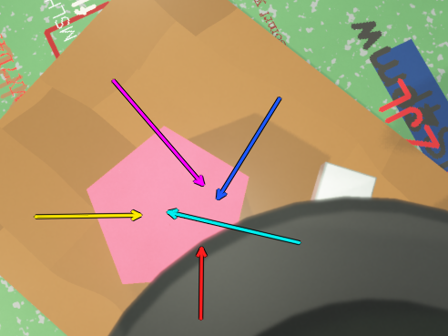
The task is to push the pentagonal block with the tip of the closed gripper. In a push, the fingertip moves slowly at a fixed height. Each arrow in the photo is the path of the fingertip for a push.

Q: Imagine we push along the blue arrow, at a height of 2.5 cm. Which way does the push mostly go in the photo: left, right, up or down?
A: down

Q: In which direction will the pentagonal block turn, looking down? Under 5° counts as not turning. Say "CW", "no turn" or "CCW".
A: CW
